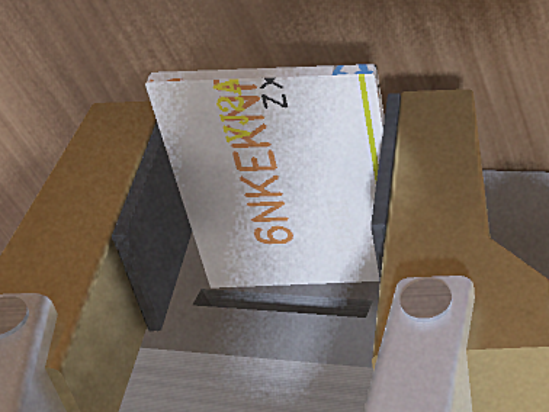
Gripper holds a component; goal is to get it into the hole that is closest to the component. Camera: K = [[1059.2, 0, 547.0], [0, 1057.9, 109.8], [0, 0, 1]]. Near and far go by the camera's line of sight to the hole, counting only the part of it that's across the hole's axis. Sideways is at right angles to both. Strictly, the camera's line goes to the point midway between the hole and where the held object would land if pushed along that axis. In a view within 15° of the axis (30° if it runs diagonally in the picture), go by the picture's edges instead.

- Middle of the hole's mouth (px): [280, 302]
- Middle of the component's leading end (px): [309, 278]
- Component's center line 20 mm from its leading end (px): [281, 158]
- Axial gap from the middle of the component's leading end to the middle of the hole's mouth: 3 mm
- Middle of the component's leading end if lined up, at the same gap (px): [271, 286]
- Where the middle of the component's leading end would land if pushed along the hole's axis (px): [317, 295]
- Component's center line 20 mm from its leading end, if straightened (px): [252, 165]
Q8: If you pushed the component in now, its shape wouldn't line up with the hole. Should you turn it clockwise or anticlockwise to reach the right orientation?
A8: Turn it clockwise.
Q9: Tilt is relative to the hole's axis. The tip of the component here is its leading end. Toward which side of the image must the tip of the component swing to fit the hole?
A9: Right
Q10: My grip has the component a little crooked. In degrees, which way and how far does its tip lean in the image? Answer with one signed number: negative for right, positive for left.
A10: 9°
